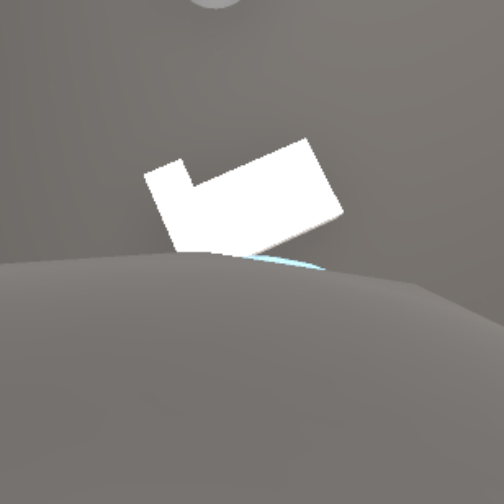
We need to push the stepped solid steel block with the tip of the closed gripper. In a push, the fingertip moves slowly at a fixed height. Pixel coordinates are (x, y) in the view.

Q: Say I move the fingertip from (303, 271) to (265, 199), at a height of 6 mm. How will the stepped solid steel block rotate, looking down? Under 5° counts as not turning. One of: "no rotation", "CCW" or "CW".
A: CCW
